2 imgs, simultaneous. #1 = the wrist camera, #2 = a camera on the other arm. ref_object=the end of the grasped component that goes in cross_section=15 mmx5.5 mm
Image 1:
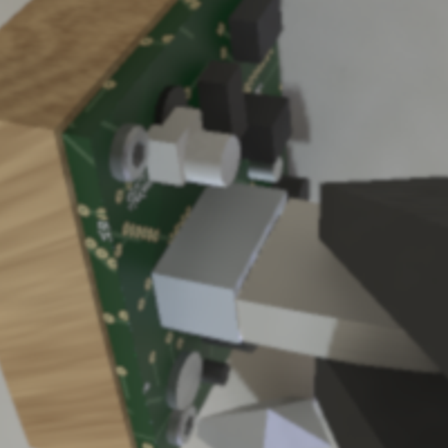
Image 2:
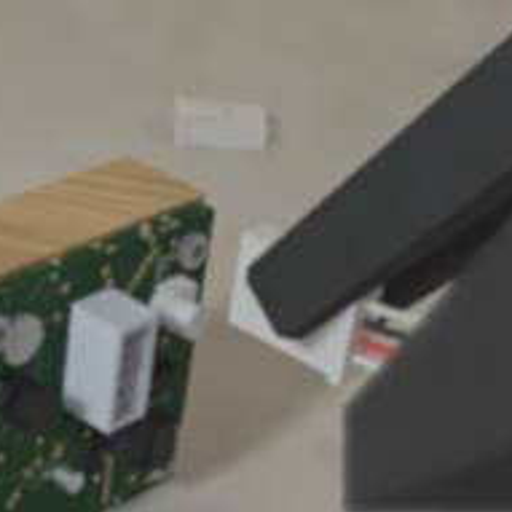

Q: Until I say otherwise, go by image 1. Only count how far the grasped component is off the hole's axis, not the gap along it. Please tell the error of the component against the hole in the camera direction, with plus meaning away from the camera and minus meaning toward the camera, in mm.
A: -22.2 mm
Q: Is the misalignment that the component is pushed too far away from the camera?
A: No
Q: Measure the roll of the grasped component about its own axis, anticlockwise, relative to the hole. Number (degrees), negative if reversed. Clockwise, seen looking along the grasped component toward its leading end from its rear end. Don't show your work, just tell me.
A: 0
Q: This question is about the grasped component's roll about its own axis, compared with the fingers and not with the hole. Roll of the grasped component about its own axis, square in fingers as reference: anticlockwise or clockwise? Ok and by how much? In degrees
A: 26° anticlockwise
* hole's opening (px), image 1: (263, 265)
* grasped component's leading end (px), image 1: (264, 266)
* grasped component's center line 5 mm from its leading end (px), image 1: (313, 275)
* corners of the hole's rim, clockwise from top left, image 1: (283, 205), (286, 242), (242, 328), (238, 290)
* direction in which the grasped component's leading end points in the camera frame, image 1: [-0.91, -0.08, 0.40]
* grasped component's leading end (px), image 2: (245, 271)
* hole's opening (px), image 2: (132, 373)
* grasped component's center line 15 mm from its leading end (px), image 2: (322, 311)
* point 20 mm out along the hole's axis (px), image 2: (230, 430)
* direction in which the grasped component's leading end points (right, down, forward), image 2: [-0.72, -0.50, 0.47]
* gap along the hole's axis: 6.9 mm
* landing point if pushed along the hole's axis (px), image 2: (212, 254)
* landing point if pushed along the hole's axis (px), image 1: (199, 254)
